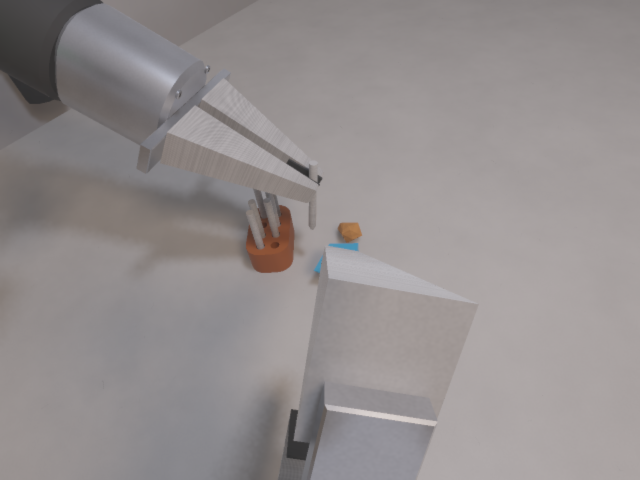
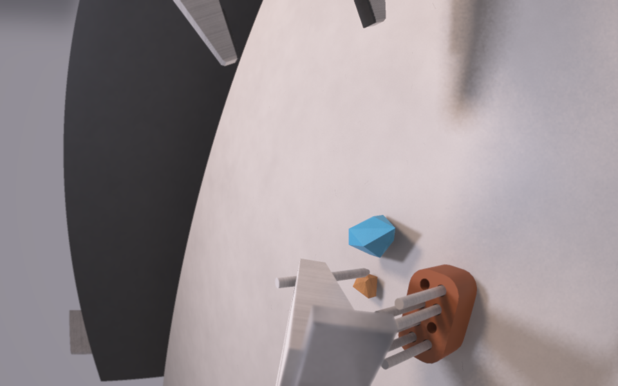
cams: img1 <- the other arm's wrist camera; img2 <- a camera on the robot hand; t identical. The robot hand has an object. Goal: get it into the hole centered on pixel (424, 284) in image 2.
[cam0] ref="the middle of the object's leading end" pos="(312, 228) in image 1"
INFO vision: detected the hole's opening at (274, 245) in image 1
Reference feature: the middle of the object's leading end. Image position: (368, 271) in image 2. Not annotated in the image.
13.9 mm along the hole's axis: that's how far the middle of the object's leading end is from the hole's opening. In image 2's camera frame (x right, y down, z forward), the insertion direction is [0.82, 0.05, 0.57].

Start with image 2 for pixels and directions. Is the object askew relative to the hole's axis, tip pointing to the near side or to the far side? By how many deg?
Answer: near side, 8°
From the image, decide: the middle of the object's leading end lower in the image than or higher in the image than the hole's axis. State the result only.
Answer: higher
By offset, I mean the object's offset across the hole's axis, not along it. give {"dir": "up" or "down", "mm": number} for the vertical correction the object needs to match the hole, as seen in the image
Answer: {"dir": "down", "mm": 12.8}
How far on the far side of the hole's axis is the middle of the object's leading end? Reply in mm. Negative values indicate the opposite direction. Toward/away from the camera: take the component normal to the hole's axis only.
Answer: +25.5
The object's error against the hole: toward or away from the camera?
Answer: Away
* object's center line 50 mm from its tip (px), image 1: (313, 167)
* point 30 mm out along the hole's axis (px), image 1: (266, 215)
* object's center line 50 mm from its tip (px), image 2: (283, 282)
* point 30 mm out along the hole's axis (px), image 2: (386, 294)
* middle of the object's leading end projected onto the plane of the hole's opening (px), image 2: (385, 269)
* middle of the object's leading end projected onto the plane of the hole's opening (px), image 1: (314, 241)
